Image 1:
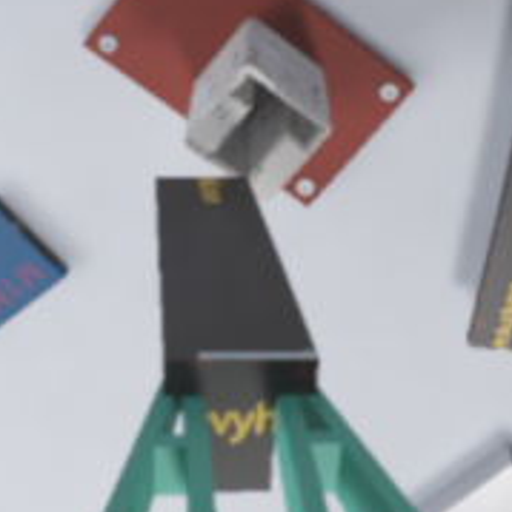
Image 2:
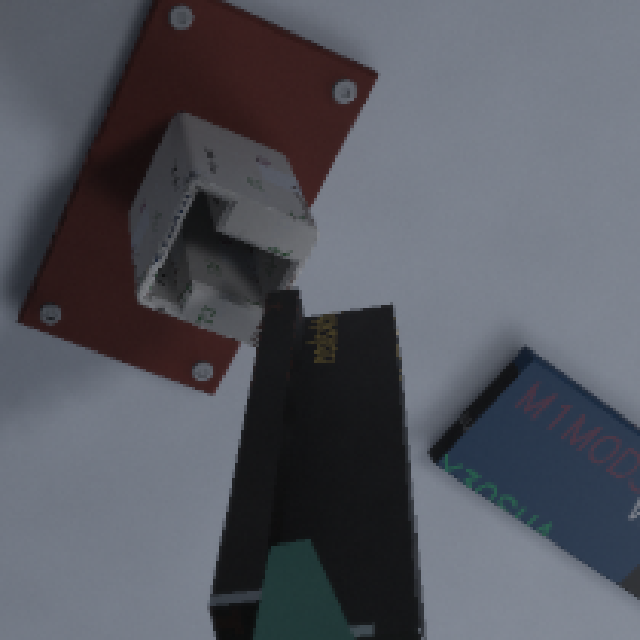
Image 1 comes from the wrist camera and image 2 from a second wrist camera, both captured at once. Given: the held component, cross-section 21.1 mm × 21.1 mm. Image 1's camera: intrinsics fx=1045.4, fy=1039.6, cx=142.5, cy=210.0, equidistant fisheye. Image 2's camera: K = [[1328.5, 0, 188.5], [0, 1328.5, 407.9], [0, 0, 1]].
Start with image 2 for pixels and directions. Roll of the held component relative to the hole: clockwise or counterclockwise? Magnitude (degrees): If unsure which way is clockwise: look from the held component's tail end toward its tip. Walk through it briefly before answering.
Across its tip, its midline runs from (277, 348) to (397, 330)
Matched to the hole, that would run from (283, 313) to (390, 364)
So it's rolled about 36° counterclockwise
Answer: 36° counterclockwise
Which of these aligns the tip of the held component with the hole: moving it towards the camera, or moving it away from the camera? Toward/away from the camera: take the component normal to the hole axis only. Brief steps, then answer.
Image 2: tip at (337, 339), hole at (227, 266)
Image 1: tip at (201, 220), hole at (257, 135)
Let g be the gap along the axis, d the offset away from image 2's camera, and s the offset to the right in image 2
s ≈ 14.4 mm
In image 2 it looks 17.2 mm out along the axis: 0.39 g + 0.92 d - 0.07 s = 17.2
In image 1 it looks -12.0 mm across the axis (right is positive): -0.99 d + 0.12 s = -12.0
Solving: g = 14.0 mm, d = 13.9 mm
Answer: Towards
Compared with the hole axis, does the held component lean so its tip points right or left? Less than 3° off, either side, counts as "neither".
Right
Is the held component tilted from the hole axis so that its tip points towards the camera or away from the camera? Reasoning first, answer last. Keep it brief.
Tip at (337, 339)
50 mm back along its center line: (332, 465)
If it were straight, that would be at (397, 489)
The difference has a component of 39.4 px towards the camera
At about 5.92 px/mm, that's 39.4 / 5.92 = 6.7 mm
Its tail end leans asin(6.7 / 50) = 8° that way, so its tip points away from the camera
Answer: Away
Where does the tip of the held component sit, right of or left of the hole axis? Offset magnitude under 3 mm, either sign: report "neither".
Right
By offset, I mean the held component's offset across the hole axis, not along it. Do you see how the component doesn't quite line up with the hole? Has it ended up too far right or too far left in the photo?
It's ended up too far right.
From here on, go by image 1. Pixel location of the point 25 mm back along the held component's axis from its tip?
(207, 254)
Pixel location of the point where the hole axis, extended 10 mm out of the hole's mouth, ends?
(256, 151)
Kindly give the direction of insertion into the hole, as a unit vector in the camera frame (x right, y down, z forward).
[0.11, -0.43, 0.90]
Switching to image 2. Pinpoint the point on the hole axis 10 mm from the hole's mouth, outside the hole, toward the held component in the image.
(233, 288)
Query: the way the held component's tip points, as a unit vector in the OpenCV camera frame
[0.11, -0.40, 0.91]
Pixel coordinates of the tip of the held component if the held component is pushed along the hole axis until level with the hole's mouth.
(324, 306)
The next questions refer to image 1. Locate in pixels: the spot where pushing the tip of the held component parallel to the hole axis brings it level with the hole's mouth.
(204, 195)
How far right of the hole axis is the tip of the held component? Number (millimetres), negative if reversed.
-11.0
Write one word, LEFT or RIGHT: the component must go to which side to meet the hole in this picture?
RIGHT
